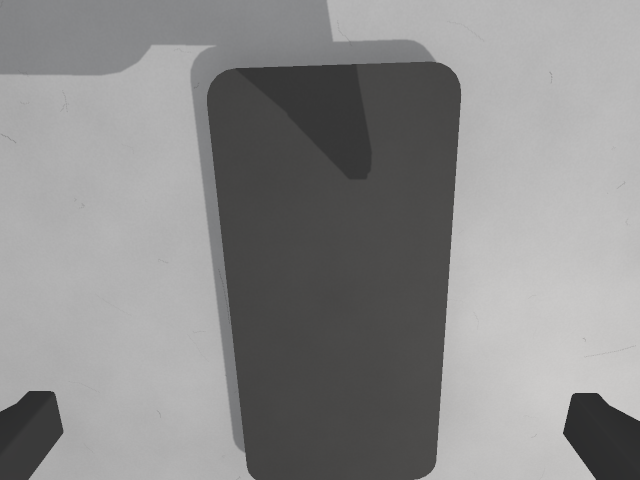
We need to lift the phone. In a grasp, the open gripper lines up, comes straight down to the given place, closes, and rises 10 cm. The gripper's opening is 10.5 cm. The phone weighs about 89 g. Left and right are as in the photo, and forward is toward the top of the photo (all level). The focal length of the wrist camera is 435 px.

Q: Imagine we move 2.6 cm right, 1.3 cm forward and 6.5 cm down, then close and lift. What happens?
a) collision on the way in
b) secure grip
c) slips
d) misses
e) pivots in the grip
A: a

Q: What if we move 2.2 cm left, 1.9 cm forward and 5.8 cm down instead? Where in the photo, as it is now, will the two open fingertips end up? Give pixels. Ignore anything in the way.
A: [80, 236] and [410, 238]

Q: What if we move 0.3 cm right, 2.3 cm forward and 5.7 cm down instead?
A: [155, 224] and [489, 226]
